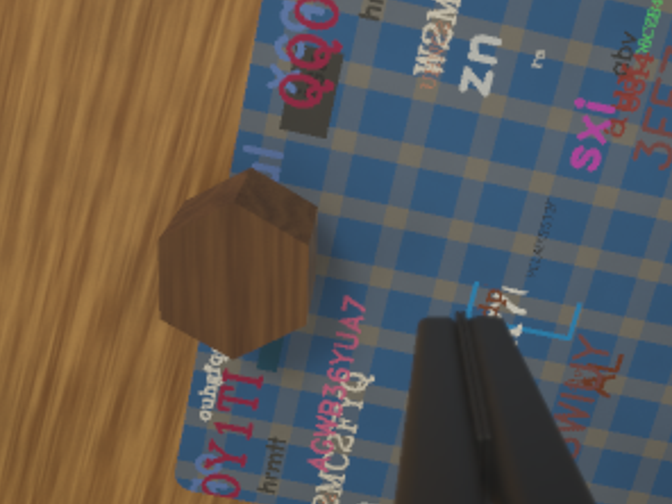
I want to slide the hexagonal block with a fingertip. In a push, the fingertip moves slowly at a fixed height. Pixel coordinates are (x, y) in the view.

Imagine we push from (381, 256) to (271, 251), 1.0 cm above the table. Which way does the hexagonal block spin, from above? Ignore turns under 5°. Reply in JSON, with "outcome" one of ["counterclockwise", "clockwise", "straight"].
{"outcome": "straight"}
